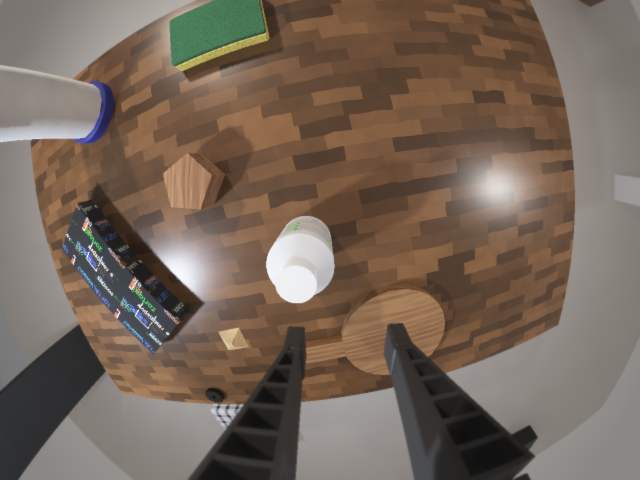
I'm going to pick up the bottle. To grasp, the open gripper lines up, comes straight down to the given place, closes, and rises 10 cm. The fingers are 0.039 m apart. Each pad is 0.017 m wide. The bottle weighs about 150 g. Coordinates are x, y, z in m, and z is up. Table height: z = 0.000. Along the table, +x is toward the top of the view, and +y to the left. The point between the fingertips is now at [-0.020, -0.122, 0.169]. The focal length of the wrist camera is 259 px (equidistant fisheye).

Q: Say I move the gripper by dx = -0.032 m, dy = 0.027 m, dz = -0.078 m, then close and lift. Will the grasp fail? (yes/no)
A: yes

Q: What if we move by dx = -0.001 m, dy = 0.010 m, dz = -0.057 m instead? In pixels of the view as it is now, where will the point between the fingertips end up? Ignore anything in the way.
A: [325, 291]
